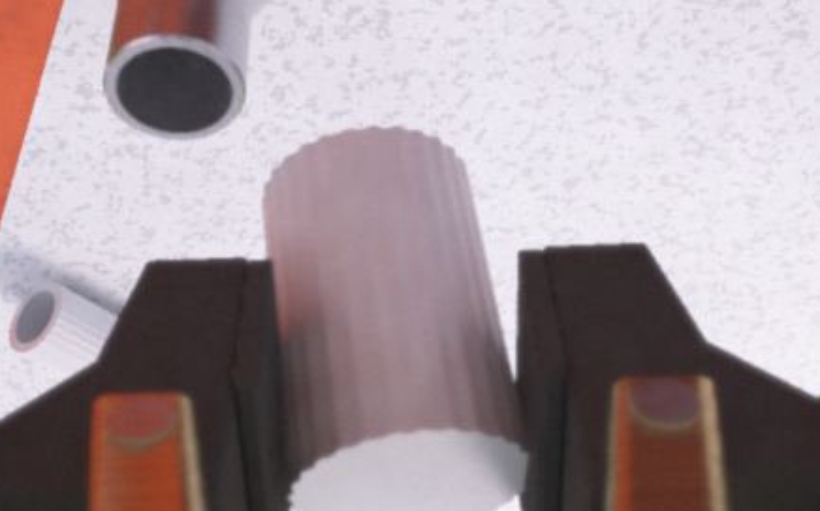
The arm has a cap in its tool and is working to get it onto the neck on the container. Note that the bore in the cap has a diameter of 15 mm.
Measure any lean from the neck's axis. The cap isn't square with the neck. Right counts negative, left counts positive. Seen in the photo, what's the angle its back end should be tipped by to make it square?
7°
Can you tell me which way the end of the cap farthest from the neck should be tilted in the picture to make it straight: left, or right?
Left
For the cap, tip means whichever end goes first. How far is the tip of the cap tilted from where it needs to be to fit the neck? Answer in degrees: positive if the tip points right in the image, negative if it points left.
-7°
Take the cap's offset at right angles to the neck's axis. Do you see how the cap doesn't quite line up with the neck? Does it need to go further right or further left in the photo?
It needs to go further left.
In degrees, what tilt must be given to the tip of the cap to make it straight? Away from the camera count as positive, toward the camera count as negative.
+5°
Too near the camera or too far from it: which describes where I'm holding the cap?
Too far from it.
